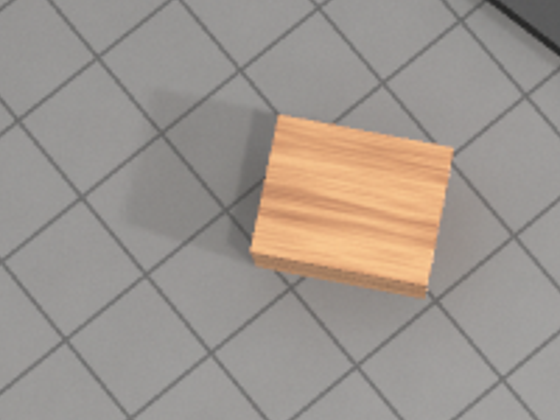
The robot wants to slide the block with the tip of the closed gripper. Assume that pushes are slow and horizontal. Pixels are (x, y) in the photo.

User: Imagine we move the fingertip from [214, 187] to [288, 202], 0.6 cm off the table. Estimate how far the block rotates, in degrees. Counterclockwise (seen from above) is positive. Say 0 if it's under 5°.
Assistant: 0
